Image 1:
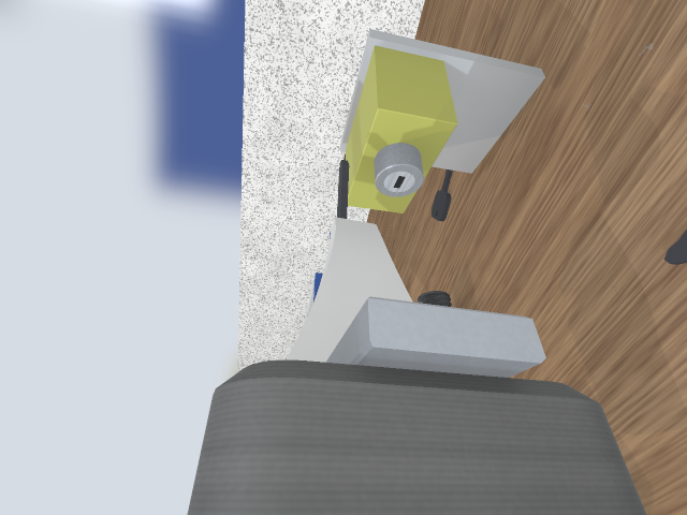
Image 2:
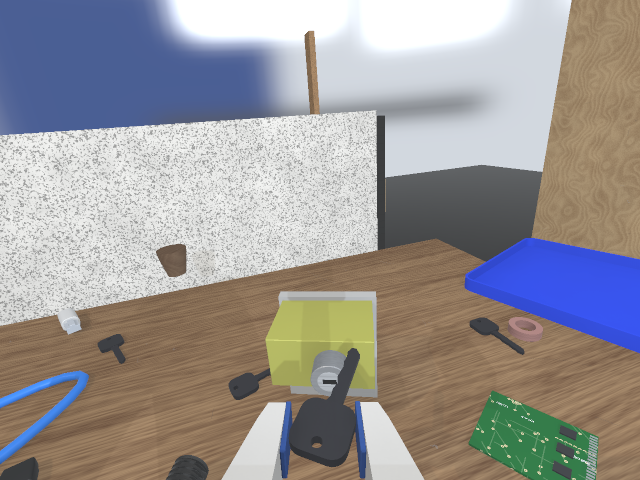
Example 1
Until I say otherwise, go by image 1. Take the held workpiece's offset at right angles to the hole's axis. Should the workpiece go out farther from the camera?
Yes
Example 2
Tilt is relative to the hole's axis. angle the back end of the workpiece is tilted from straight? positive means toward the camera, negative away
-14°
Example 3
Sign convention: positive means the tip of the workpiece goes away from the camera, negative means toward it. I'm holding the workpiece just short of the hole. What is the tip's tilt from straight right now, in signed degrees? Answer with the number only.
-14
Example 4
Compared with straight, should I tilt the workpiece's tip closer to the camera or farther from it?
Farther from the camera.
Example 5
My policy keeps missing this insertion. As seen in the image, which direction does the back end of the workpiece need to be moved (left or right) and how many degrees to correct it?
Right, 3 degrees
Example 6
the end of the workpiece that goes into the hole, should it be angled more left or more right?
left
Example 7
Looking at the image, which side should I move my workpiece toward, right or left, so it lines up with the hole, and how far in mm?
Right, 20.8 mm
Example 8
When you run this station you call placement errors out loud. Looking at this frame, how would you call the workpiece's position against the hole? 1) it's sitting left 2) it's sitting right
1
